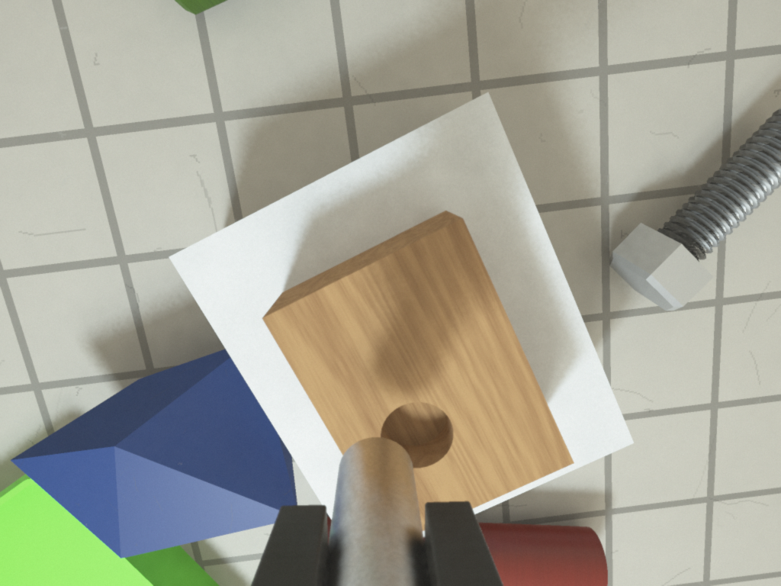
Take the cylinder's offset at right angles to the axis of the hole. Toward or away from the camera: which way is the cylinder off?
Toward the camera
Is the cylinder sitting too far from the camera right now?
No
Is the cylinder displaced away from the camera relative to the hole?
No
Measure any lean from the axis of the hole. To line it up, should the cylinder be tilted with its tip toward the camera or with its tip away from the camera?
Tilt it 4° with its tip toward the camera.
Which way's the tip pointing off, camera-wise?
Away from the camera.
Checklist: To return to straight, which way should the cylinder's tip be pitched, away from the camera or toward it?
The tip should be pitched 4° toward the camera.
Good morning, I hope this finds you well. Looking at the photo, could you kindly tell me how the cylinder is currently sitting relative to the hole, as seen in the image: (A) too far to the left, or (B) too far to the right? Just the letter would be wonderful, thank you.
A
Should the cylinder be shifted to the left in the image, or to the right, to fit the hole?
It should be shifted to the right.
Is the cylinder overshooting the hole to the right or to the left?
left
